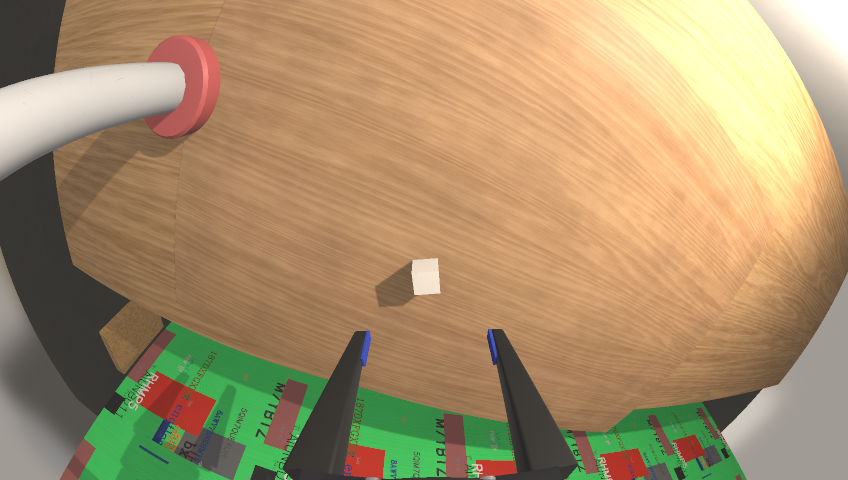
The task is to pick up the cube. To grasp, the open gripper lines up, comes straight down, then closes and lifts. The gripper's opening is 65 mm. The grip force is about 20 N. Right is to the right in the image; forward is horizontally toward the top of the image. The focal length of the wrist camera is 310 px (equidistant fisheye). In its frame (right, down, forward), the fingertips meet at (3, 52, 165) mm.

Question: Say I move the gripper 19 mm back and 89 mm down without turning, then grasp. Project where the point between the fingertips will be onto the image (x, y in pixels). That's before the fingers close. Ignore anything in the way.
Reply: (428, 278)

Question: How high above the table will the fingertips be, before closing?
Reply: 10 mm

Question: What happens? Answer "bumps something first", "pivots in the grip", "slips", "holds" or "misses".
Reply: holds

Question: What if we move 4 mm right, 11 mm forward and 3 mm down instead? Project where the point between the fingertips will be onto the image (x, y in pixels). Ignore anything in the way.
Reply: (435, 316)

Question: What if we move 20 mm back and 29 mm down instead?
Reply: (428, 326)
